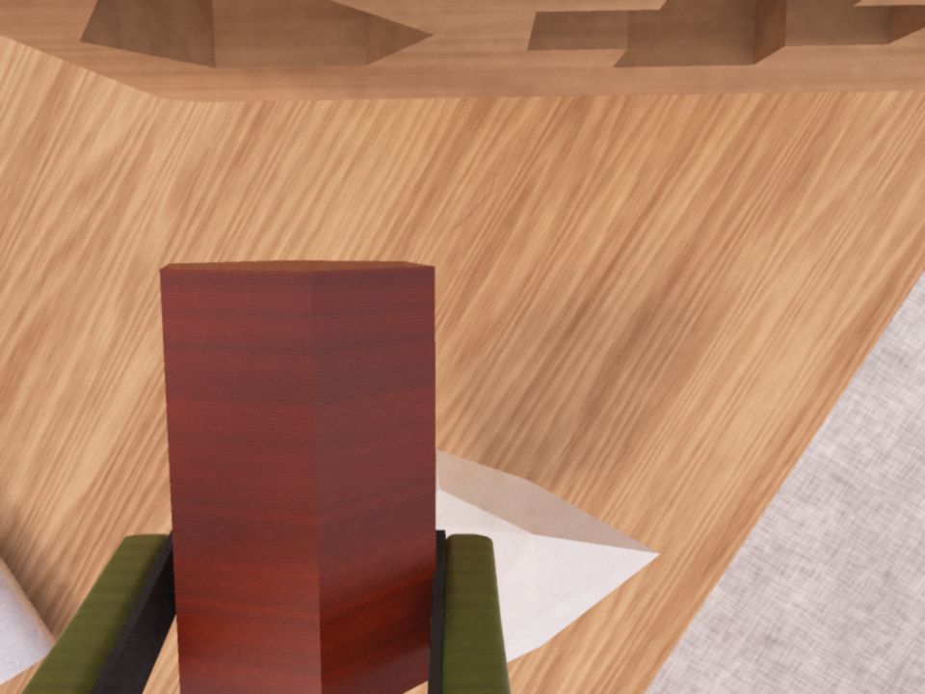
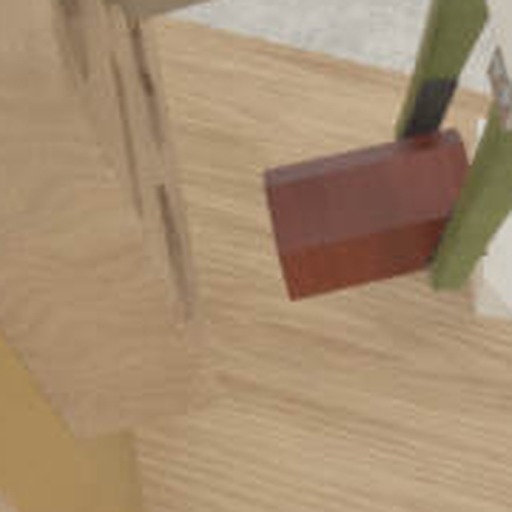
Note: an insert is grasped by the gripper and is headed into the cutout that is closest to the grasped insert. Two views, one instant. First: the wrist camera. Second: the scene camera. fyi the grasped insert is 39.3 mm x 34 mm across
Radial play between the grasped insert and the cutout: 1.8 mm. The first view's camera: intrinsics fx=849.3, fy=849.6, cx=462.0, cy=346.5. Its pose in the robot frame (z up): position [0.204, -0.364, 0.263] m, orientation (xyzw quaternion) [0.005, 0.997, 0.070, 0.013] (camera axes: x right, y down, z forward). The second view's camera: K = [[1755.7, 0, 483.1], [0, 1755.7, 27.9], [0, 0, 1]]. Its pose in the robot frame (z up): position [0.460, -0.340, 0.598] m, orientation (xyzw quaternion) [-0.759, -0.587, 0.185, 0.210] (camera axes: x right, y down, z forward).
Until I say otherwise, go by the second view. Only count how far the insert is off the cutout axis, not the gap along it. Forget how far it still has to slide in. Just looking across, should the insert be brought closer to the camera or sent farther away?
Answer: closer
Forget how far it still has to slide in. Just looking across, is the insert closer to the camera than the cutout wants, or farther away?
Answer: farther away
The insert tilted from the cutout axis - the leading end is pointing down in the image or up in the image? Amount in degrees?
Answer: 0°
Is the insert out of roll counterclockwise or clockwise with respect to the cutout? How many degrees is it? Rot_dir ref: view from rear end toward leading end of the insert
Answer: 13° counterclockwise
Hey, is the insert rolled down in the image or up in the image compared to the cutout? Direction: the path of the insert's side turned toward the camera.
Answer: down
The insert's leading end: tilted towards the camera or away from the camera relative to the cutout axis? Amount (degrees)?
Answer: 1° away
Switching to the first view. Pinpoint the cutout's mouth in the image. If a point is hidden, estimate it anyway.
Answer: x=255, y=38
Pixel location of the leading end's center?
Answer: x=296, y=264
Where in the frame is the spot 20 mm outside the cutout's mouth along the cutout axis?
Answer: x=263, y=204
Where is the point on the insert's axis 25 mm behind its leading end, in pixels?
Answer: x=301, y=443
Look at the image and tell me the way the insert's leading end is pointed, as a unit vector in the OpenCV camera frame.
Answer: [0.00, -0.99, -0.14]
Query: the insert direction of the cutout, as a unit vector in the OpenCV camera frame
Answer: [-0.01, -0.99, -0.14]
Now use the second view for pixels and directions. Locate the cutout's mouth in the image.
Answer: x=175, y=250
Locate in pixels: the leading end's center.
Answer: x=276, y=235
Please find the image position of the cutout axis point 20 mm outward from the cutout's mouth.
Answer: x=245, y=234
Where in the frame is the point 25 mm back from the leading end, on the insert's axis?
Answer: x=362, y=215
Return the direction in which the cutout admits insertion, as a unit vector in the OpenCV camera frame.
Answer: [-0.97, 0.22, -0.10]
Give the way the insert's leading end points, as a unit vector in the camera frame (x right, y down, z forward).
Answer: [-0.97, 0.21, -0.09]
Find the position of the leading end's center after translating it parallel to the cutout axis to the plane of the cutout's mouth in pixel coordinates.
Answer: x=179, y=258
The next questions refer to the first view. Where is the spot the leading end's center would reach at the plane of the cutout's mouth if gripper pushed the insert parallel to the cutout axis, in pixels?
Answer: x=288, y=52
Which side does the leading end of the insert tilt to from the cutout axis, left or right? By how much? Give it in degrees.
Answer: 1° right
